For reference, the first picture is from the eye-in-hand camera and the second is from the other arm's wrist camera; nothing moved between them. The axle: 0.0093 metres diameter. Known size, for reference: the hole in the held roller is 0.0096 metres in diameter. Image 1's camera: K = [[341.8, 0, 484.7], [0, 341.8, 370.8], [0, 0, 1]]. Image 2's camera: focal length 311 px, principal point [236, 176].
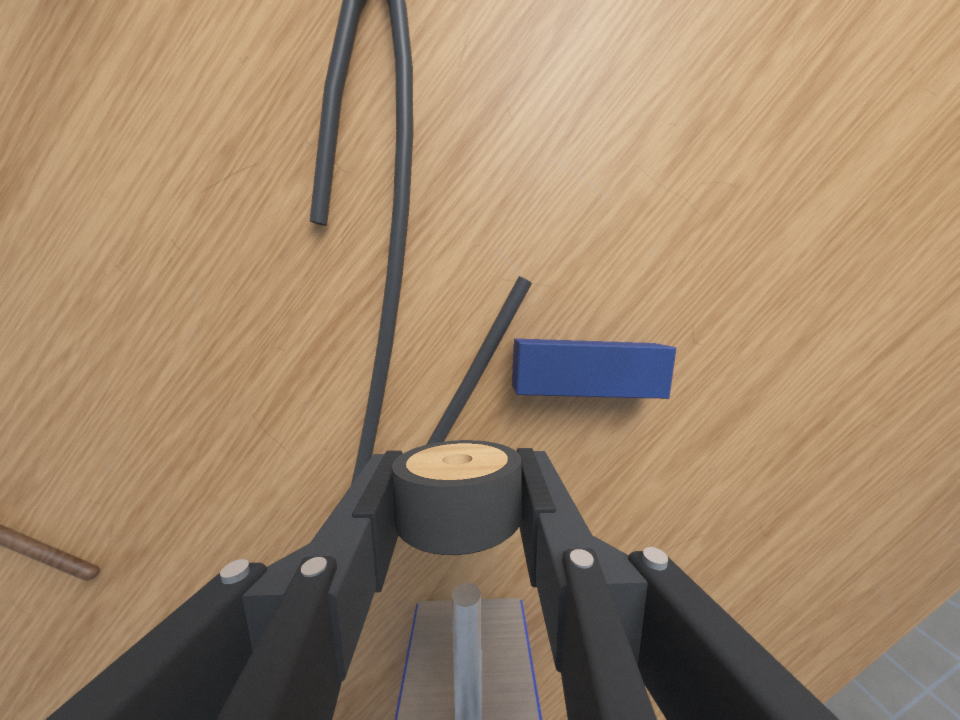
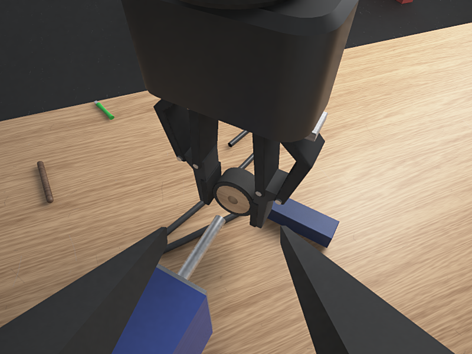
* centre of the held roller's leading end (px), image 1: [459, 517]
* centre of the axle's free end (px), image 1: [466, 594]
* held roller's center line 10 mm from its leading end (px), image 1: [458, 487]
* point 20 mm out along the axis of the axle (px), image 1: [465, 539]
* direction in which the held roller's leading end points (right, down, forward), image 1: [0.03, 0.99, 0.10]
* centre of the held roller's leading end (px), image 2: [232, 200]
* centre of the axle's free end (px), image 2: [220, 219]
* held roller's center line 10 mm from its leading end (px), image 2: [237, 192]
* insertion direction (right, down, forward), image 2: [-0.47, 0.68, -0.56]
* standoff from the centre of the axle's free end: 24 mm
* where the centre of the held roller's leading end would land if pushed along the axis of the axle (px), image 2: [218, 221]
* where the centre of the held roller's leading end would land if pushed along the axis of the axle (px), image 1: [461, 581]
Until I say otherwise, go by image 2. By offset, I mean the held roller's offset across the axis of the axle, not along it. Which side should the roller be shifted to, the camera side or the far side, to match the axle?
The camera side, 6 mm.
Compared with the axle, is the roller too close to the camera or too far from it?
Too far
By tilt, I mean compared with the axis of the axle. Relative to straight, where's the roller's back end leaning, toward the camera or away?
It's leaning away from the camera.
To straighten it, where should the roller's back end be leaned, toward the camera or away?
It should be leaned toward the camera.
